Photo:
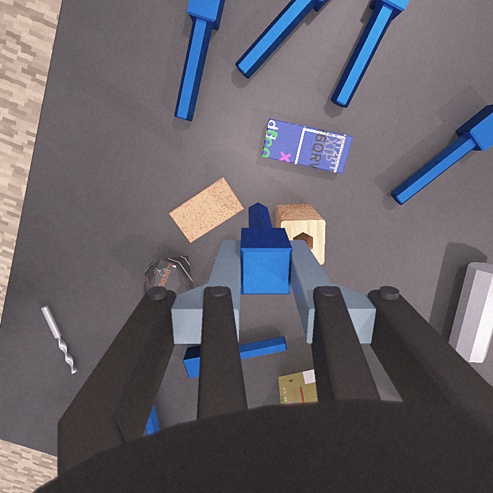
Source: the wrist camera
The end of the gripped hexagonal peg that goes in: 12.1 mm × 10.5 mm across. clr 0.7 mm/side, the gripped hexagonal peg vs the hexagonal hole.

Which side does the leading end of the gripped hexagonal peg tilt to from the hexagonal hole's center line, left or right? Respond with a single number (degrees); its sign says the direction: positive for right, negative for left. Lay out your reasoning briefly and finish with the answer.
Leading end at (257, 212)
50 mm back along its center line: (261, 242)
If it were straight, that would be at (258, 236)
The difference has a component of 3.3 px right
At about 2.39 px/mm, that's 3.3 / 2.39 = 1.4 mm
Its back end leans asin(1.4 / 50) = 2° that way, so its leading end points left
Final answer: -2
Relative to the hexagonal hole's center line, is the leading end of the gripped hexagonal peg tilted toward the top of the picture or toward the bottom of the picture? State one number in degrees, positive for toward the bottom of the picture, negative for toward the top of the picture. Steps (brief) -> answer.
Leading end at (257, 212)
50 mm back along its center line: (261, 242)
If it were straight, that would be at (258, 236)
The difference has a component of 5.8 px toward the bottom of the picture
At about 2.3 px/mm, that's 5.8 / 2.3 = 2.5 mm
Its back end leans asin(2.5 / 50) = 3° that way, so its leading end points toward the top of the picture
Final answer: -3
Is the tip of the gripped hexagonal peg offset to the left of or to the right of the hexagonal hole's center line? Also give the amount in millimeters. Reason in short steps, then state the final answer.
Leading end at (257, 212), hexagonal hole at (302, 243)
Gap along the axis ≈ 2.1 mm
Pushed straight in, it lands at (257, 211)
Its miss has a component of 46.0 px left
Scale that way ≈ 1.75 px/mm
Offset = 46.0 / 1.75 = 26.3 mm
Final answer: 26.3 mm left
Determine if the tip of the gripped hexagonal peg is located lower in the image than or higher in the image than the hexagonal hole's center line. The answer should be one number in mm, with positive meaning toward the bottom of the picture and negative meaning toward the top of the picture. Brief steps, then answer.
Leading end at (257, 212), hexagonal hole at (302, 243)
Gap along the axis ≈ 2.1 mm
Pushed straight in, it lands at (257, 211)
Its miss has a component of 31.2 px toward the top of the picture
Scale that way ≈ 1.7 px/mm
Offset = 31.2 / 1.7 = 18.4 mm
Final answer: -18.4
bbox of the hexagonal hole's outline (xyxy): [292, 232, 313, 253]
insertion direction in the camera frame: [0.03, -0.29, 0.96]
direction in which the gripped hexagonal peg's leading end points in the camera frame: [0.00, -0.34, 0.94]
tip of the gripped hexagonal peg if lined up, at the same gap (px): (303, 244)
